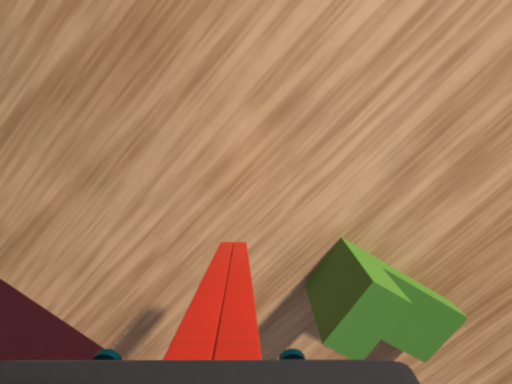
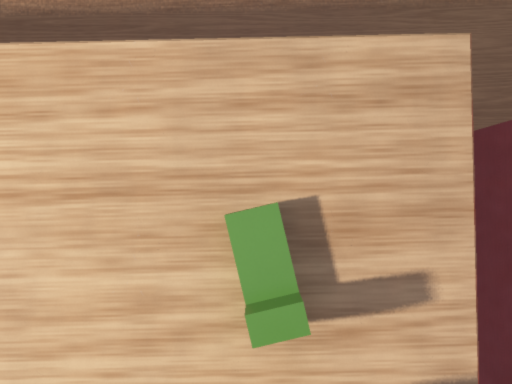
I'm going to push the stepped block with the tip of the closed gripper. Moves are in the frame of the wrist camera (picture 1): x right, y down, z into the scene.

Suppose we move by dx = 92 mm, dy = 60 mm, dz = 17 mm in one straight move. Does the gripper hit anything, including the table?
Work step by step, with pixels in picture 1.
Path of the gripper's tip: (233, 246) to (406, 350)
Height above the table: 44 mm to 44 mm
After 58 mm, a finger hits the stepped block at (345, 316).
Answer: Yes
